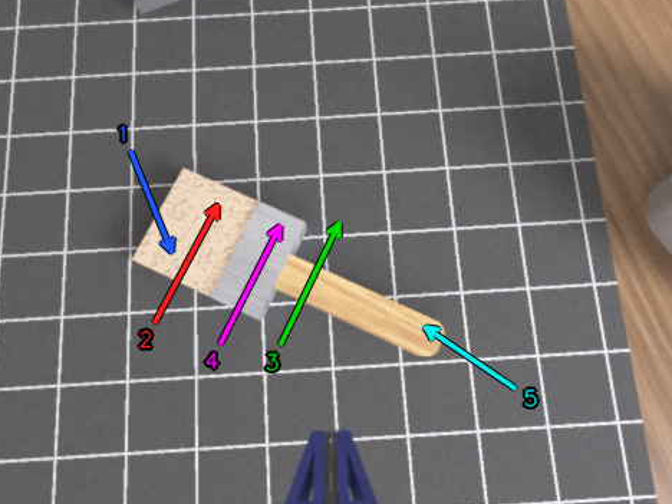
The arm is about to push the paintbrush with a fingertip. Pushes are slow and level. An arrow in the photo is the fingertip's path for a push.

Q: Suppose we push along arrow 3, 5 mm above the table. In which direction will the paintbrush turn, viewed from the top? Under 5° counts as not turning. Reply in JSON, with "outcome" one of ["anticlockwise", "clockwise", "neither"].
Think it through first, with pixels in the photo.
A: The push goes from (280, 344) to (338, 223).
In the photo, it goes mostly up.
The center of mass is at (268, 265).
The push's line passes right of the center of mass.
Pushing up, right of the center of mass, turns it counterclockwise.
Answer: {"outcome": "anticlockwise"}
